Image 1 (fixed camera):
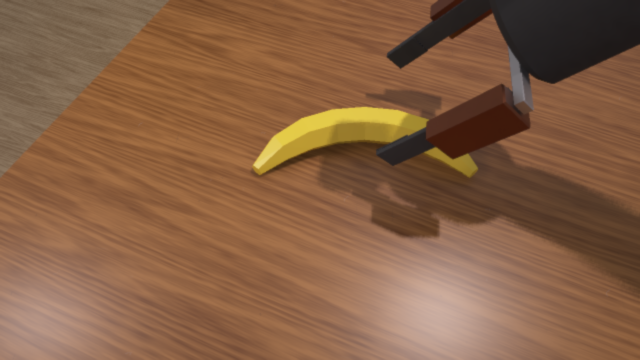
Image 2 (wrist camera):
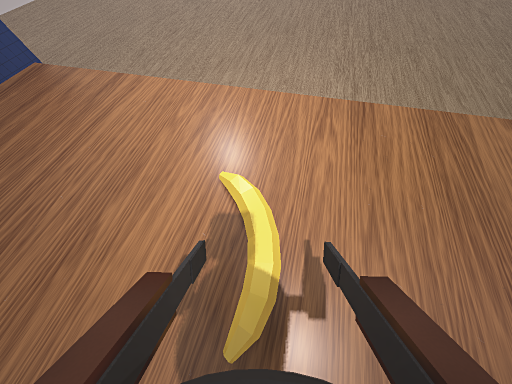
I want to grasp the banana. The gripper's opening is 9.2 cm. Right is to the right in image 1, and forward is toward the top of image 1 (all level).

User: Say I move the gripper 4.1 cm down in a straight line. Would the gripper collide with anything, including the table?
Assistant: Yes
